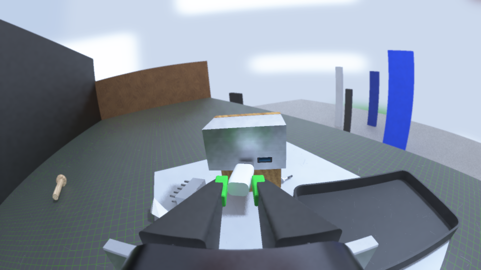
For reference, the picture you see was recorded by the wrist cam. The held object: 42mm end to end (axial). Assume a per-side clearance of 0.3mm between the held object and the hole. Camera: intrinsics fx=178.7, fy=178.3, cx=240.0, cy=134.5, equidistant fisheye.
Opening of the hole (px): (264, 159)
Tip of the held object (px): (246, 164)
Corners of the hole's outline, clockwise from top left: (257, 157), (272, 156), (272, 162), (257, 162)
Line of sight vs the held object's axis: 23°
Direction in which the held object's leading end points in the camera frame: [0.15, -0.21, 0.97]
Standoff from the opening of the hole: 3.5 mm
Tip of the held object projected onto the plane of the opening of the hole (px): (246, 162)
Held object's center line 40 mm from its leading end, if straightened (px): (241, 194)
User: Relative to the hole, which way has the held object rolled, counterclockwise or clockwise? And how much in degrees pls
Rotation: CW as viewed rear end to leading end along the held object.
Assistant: Clockwise, 4°
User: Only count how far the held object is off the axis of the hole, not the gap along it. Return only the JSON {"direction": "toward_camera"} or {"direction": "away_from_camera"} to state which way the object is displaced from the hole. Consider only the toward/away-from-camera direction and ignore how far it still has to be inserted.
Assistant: {"direction": "away_from_camera"}
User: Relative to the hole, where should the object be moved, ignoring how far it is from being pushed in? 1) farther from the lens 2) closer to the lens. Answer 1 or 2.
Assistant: 2
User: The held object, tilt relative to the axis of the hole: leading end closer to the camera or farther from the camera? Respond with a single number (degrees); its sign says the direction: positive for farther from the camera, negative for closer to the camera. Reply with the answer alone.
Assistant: 7
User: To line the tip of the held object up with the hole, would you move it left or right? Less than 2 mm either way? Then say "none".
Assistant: Right
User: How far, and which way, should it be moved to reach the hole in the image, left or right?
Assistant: 14.8 mm right
